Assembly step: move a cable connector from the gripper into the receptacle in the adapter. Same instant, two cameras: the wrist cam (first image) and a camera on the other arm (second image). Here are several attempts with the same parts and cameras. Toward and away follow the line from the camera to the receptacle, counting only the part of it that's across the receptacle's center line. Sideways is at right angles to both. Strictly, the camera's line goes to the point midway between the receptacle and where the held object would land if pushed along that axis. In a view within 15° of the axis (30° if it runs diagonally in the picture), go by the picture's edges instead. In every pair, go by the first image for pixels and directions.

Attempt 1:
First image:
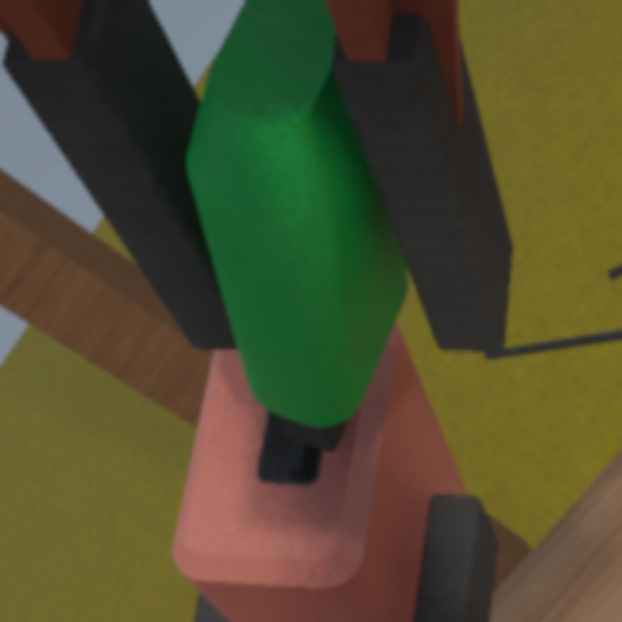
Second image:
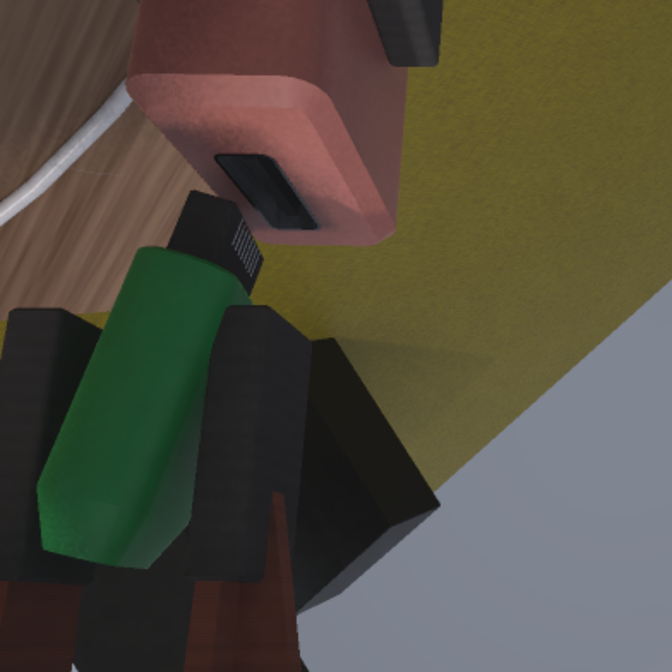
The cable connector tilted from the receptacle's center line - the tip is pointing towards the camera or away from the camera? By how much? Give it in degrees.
away, 8°

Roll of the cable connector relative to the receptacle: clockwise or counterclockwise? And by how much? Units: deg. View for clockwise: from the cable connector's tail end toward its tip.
clockwise, 11°

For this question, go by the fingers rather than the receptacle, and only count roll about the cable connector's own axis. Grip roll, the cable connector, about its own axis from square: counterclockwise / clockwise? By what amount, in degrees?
clockwise, 14°

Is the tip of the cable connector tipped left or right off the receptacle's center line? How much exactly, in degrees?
left, 11°

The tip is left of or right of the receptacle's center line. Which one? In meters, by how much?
right, 0.0052 m
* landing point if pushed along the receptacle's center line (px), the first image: [348, 400]

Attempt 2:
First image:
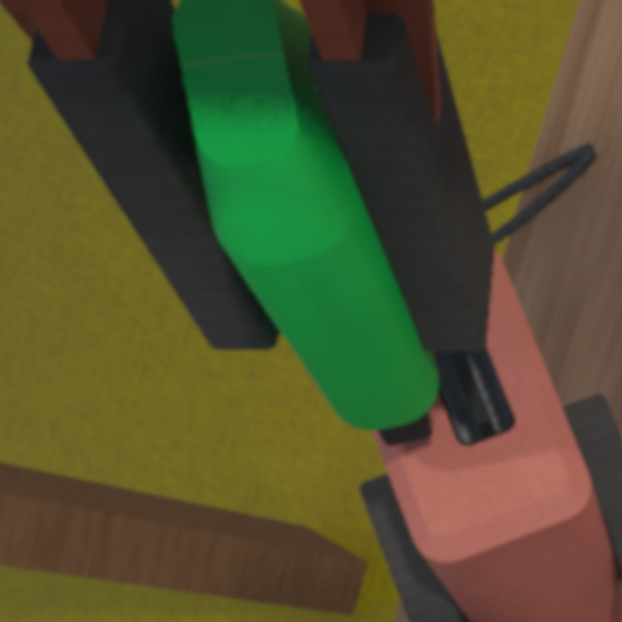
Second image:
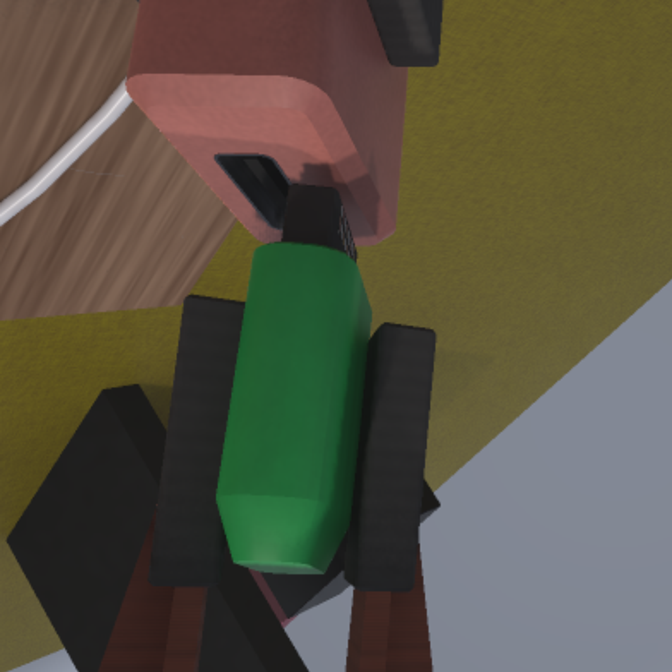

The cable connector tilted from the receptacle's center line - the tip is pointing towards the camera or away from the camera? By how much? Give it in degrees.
away, 2°

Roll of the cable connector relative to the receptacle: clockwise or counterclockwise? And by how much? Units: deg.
clockwise, 8°

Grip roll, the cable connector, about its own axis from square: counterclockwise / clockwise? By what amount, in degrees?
counterclockwise, 15°

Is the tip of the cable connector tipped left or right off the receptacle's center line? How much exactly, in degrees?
left, 1°

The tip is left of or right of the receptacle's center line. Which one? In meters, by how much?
left, 0.0069 m
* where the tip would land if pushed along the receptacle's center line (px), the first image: [402, 386]

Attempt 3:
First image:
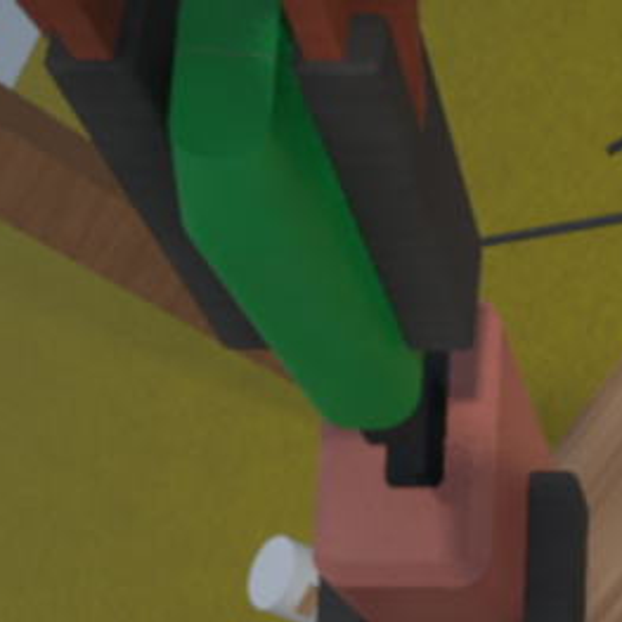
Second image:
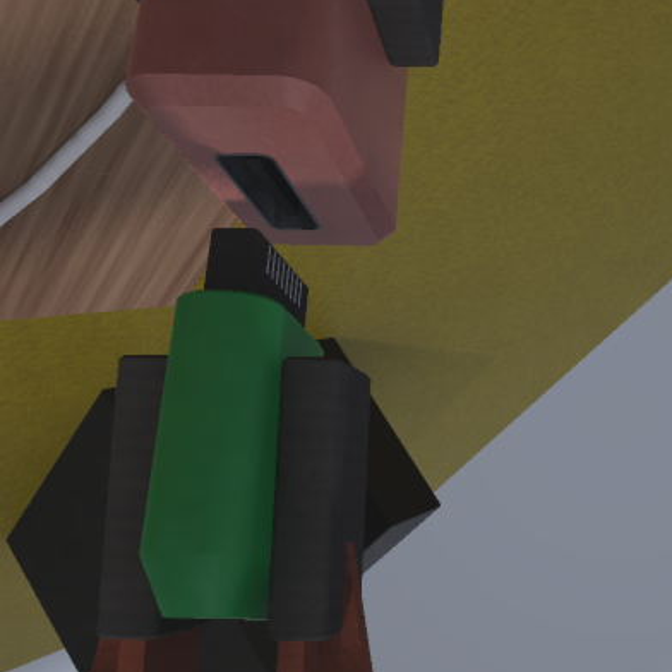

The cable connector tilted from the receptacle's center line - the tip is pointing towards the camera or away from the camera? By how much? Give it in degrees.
0°

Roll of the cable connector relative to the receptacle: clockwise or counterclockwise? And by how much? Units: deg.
0°

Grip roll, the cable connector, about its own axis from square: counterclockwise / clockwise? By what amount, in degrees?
0°

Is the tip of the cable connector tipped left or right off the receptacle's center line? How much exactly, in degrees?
0°

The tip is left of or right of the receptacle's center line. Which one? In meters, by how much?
0.0000 m
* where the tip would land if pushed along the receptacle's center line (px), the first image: [417, 412]

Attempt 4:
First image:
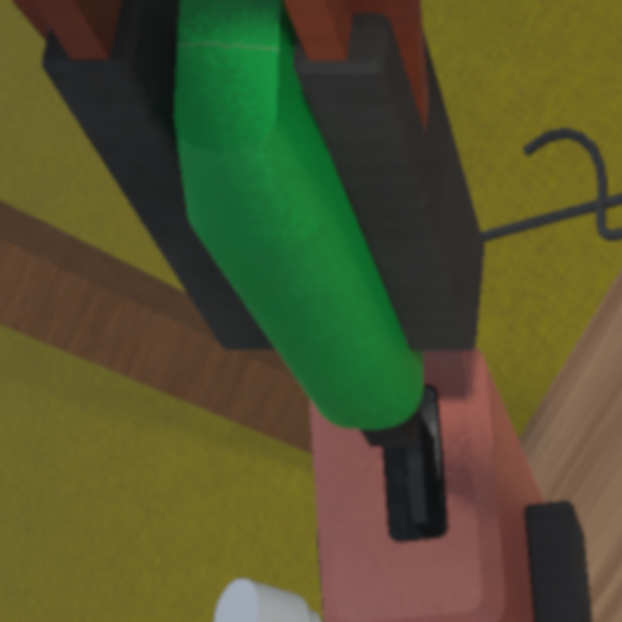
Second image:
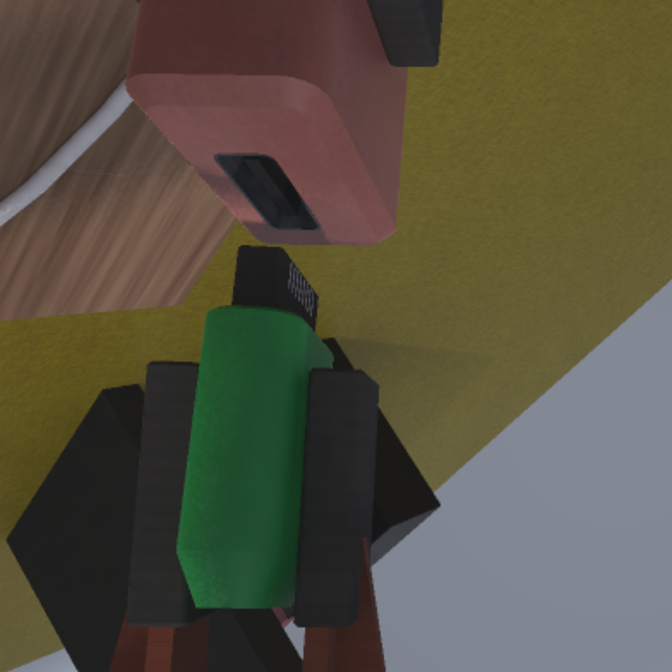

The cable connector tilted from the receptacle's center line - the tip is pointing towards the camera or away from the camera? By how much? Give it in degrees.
towards, 2°

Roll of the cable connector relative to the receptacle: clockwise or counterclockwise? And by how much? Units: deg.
clockwise, 4°

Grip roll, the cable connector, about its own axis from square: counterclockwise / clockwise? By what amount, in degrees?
counterclockwise, 3°

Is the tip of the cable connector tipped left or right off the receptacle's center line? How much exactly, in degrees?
left, 1°

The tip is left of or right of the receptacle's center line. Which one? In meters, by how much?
right, 0.0033 m
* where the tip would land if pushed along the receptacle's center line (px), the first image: [413, 407]

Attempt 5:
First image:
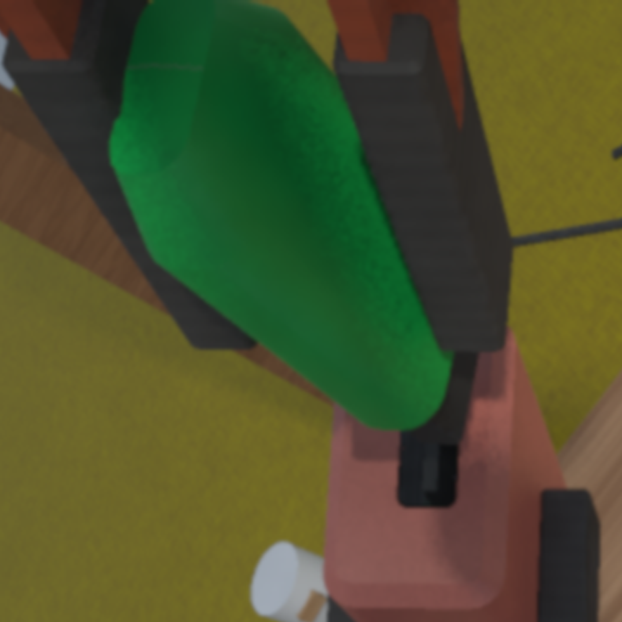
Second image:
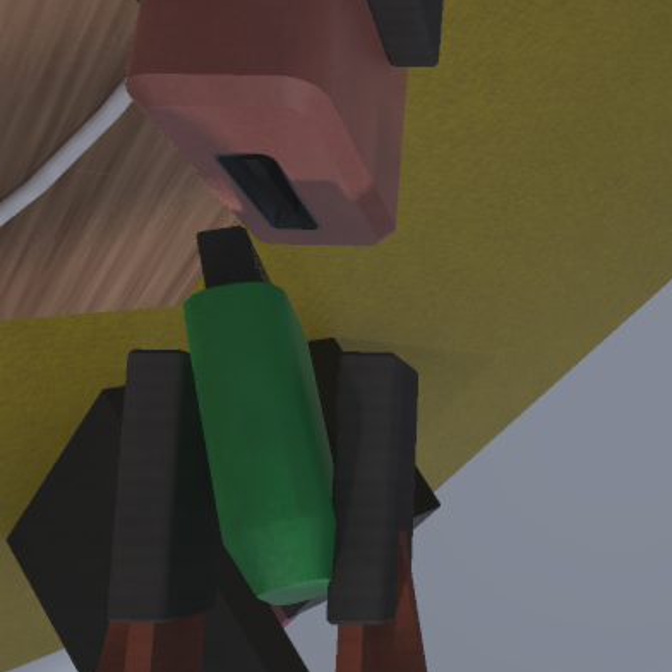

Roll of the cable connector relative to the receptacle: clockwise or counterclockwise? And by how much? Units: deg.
clockwise, 9°

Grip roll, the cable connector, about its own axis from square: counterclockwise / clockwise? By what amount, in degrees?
clockwise, 9°

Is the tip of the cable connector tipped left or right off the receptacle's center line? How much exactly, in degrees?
right, 15°

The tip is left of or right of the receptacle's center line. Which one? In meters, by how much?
right, 0.0057 m
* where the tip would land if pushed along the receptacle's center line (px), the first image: [472, 404]

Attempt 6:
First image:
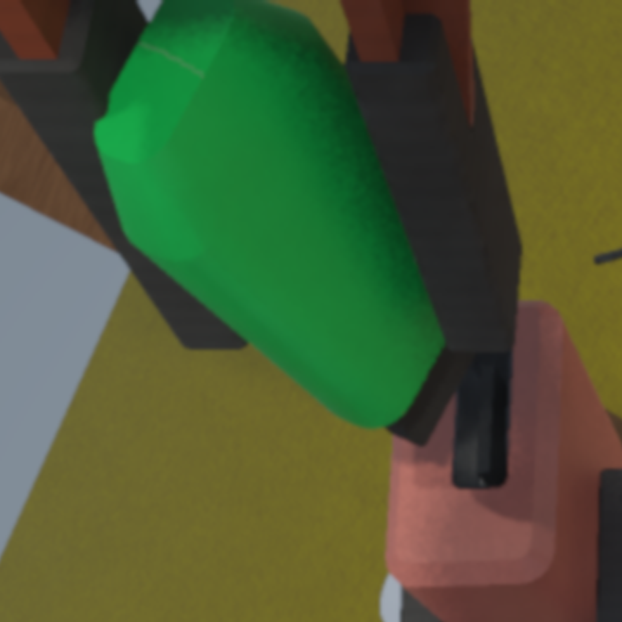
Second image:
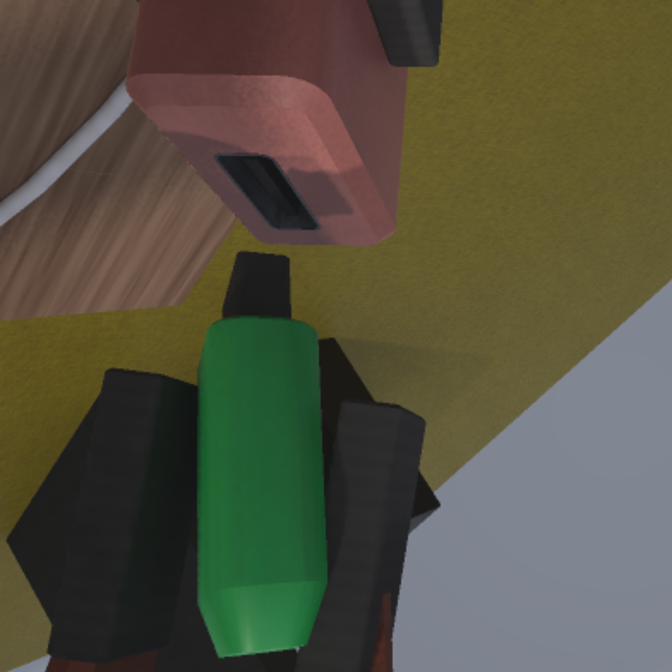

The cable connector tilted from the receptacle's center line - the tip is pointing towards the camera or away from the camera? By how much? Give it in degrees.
towards, 4°

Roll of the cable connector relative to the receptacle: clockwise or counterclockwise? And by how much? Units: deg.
clockwise, 28°

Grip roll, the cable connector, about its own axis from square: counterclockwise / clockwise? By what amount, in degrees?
clockwise, 28°

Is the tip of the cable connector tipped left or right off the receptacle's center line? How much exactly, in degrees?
right, 6°
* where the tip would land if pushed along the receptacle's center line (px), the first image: [483, 428]
